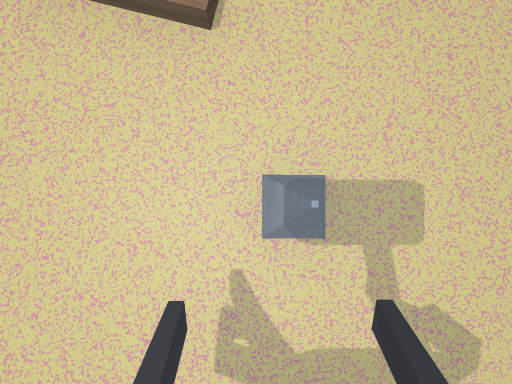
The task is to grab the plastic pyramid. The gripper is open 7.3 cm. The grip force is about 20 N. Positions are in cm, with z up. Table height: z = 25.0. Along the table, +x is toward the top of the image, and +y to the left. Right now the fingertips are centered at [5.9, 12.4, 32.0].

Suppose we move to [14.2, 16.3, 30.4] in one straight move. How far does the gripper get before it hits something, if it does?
About 4.6 cm

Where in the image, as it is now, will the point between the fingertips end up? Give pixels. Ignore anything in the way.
[190, 117]

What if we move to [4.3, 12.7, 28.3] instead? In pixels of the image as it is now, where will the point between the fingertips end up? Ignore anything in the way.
[267, 324]
